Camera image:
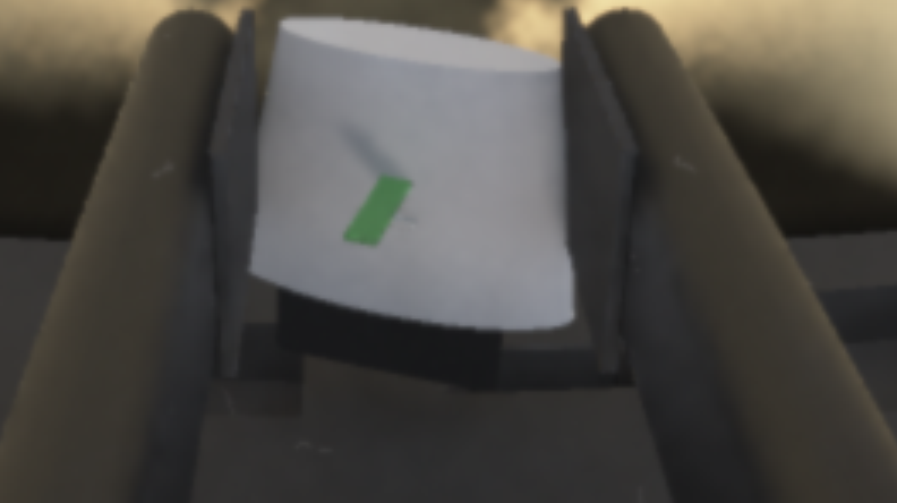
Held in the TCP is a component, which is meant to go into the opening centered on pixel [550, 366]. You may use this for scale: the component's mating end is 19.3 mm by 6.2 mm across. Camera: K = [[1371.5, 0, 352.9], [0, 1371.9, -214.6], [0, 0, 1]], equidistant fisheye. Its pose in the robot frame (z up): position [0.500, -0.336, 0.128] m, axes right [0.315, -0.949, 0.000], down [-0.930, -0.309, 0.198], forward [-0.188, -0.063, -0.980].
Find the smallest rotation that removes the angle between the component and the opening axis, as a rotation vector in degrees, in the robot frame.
[0, 0, 2]
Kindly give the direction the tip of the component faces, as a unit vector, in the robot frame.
[-0.96, -0.26, 0.00]
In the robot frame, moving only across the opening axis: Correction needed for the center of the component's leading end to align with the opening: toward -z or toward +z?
-z
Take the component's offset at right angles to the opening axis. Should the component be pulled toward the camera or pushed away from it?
pushed
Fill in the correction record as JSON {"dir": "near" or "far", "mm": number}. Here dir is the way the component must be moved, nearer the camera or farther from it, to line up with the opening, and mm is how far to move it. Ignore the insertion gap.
{"dir": "far", "mm": 6.4}
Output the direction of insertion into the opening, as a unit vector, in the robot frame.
[-0.95, -0.31, 0.00]
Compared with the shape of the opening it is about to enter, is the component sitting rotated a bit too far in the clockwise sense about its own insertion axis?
Yes
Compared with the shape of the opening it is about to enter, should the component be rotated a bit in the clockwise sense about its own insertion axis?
No
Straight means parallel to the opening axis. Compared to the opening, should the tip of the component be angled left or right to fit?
Right.
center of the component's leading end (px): (393, 353)
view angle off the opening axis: 55°
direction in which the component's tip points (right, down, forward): [-0.05, 0.98, 0.20]
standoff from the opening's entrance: 5.2 mm
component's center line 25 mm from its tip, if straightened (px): (400, 95)
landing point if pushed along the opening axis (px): (391, 400)
